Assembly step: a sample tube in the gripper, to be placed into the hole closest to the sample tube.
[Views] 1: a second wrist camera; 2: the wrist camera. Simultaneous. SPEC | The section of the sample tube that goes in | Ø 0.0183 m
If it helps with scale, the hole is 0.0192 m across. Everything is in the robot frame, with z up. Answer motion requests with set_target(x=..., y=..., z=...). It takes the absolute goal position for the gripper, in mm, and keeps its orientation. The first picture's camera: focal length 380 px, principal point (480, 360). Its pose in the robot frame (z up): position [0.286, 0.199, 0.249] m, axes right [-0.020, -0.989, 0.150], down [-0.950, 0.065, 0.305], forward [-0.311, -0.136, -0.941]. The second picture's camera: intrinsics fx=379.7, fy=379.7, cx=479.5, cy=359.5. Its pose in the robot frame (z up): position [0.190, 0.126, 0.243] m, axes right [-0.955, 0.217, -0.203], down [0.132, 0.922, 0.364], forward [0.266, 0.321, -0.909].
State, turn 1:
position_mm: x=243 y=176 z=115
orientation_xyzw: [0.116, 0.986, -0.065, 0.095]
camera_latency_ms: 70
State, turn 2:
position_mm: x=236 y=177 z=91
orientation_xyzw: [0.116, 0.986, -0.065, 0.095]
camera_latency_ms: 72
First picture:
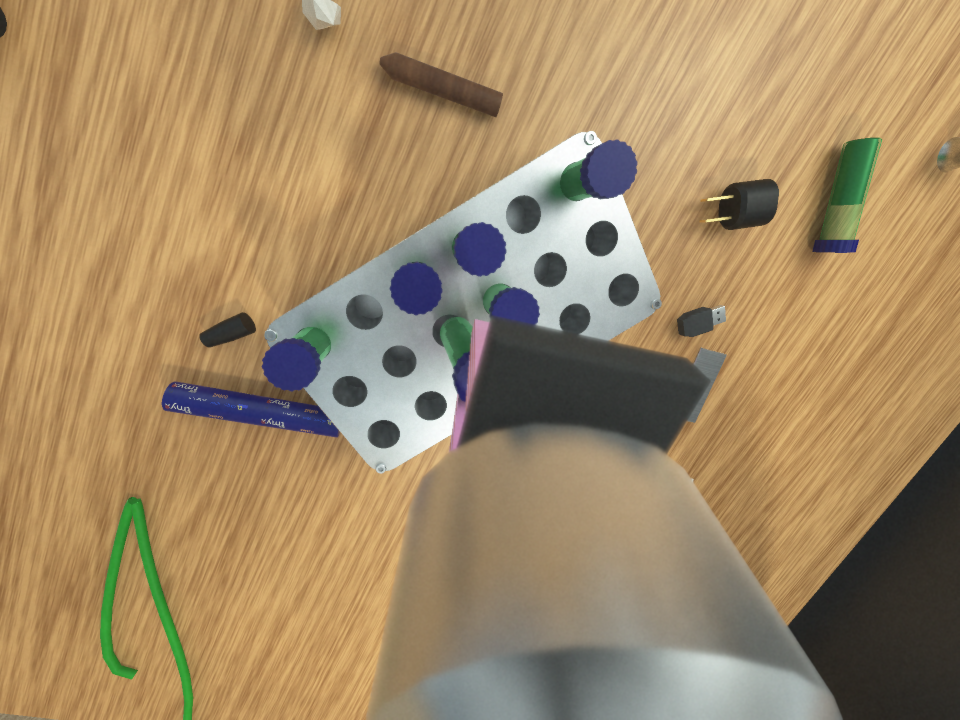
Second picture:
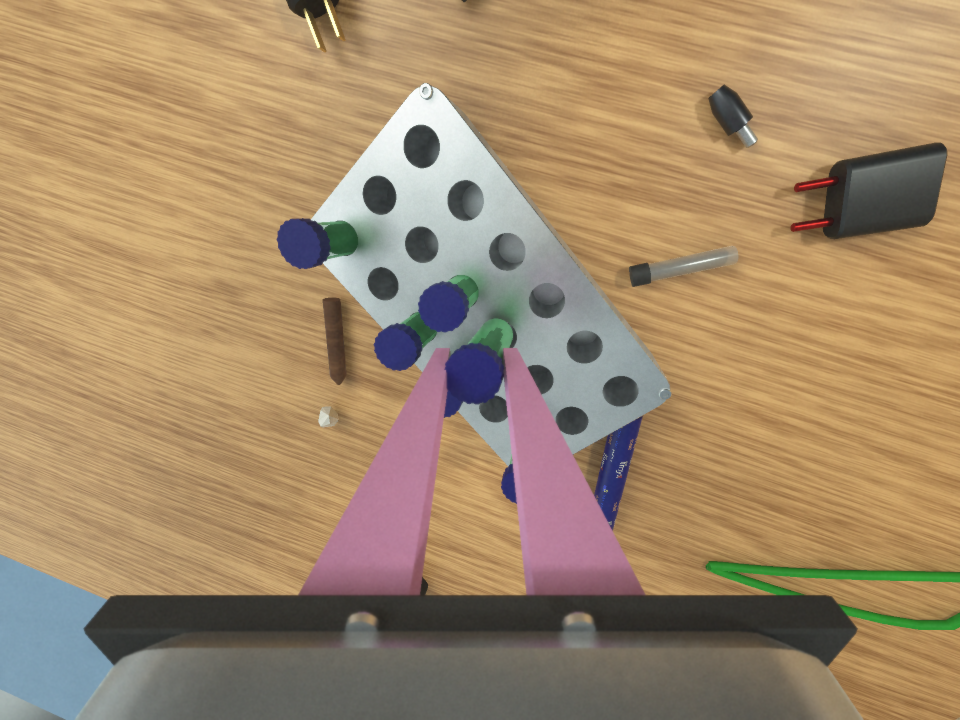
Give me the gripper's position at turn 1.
x=243 y=176 z=115
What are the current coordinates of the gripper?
x=236 y=177 z=91
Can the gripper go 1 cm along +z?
set_target(x=236, y=177, z=101)
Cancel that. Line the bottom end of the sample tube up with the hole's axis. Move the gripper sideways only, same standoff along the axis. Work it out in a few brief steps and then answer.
Now at x=236 y=177 z=91
Move by x=0 y=3 z=0
x: 236 + 0 = 236
y: 177 + 3 = 180
z: 91 + 0 = 91
So: set_target(x=236, y=180, z=91)
